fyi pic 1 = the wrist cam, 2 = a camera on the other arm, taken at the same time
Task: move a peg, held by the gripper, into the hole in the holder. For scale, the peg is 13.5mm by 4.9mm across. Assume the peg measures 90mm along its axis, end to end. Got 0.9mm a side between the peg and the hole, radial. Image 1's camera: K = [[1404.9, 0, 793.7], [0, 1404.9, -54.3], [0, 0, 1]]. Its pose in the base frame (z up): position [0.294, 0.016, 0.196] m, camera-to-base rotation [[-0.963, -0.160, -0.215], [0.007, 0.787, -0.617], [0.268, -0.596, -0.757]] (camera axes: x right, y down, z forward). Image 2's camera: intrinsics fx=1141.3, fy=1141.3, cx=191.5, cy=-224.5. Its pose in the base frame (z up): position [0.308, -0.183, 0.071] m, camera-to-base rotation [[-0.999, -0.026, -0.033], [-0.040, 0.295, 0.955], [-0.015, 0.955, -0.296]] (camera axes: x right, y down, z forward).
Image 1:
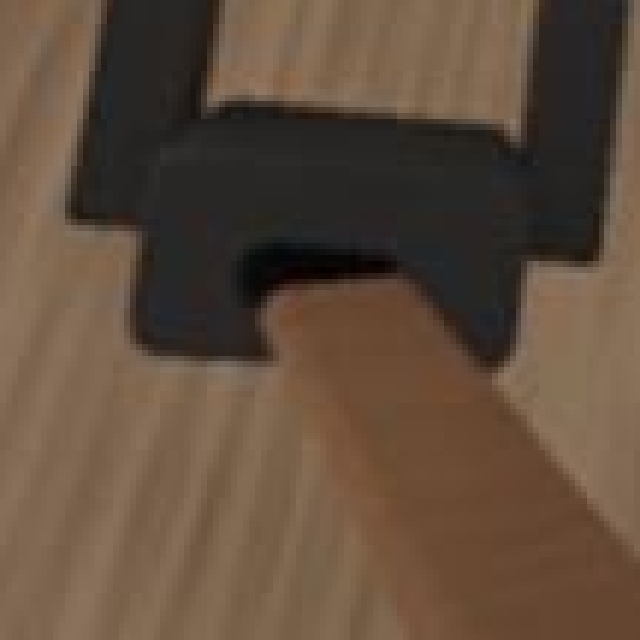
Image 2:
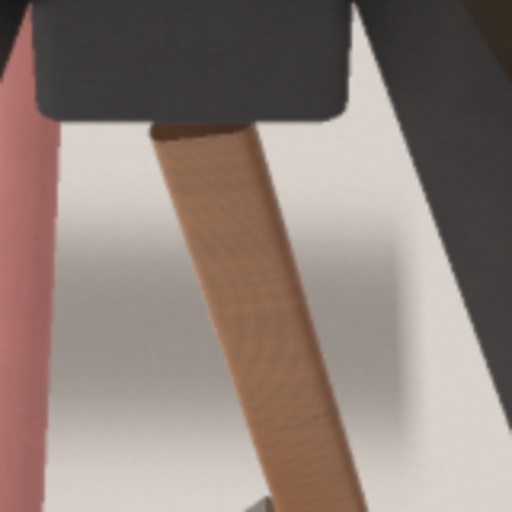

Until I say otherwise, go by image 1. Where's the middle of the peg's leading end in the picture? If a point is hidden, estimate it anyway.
(341, 309)
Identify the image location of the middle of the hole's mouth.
(321, 283)
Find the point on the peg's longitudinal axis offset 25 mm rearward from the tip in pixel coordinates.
(407, 413)
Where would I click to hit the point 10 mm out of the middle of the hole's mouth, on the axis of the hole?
(312, 313)
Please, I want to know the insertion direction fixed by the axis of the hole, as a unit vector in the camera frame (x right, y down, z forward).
[-0.25, -0.03, 0.97]
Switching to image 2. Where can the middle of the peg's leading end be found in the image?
(200, 123)
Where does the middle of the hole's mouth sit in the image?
(181, 64)
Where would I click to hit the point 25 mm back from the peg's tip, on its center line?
(247, 272)
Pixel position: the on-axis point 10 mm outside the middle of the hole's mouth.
(182, 132)
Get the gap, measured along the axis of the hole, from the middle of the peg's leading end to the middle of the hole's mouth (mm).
8.7
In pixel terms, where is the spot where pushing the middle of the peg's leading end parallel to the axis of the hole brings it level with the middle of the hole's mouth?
(200, 65)
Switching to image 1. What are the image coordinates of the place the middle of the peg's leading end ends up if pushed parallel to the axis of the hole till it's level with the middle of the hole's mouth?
(347, 283)
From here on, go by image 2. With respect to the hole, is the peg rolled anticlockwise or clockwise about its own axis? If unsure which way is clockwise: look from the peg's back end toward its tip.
anticlockwise
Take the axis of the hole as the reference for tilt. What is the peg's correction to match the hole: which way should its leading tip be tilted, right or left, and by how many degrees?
Right, 14 degrees
